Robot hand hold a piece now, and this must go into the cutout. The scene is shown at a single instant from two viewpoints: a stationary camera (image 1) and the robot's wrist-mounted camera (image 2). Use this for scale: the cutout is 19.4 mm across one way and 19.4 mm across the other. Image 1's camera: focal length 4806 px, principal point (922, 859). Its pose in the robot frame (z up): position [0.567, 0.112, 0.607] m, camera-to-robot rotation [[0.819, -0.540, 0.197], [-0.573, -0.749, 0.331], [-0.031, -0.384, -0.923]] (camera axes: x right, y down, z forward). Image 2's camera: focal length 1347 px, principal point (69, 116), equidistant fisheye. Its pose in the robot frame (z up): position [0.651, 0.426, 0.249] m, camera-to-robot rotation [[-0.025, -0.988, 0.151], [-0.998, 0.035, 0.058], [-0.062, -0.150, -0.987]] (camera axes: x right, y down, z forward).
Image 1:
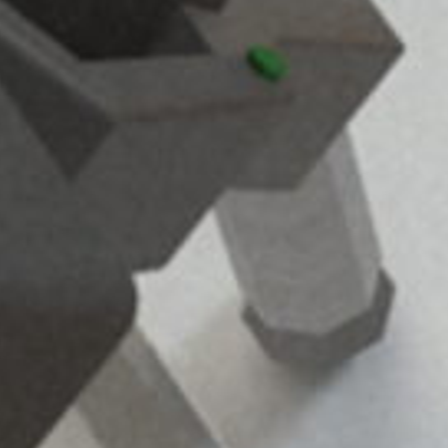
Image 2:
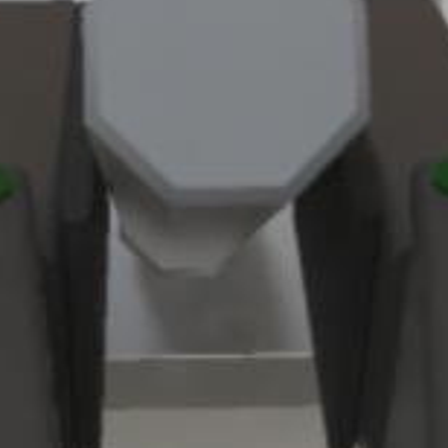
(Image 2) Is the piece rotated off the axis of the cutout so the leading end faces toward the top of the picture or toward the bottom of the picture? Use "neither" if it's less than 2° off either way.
neither
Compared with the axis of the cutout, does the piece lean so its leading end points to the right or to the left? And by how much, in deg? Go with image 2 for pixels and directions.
0°
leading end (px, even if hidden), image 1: (311, 275)
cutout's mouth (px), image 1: (318, 301)
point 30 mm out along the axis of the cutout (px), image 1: (283, 183)
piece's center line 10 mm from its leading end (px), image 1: (300, 236)
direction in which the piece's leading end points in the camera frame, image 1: [0.03, 0.38, 0.92]
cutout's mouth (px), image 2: (185, 209)
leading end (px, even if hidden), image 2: (186, 204)
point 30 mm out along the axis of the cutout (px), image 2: (191, 189)
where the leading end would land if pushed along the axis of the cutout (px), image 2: (185, 208)
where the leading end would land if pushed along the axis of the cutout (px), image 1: (319, 300)
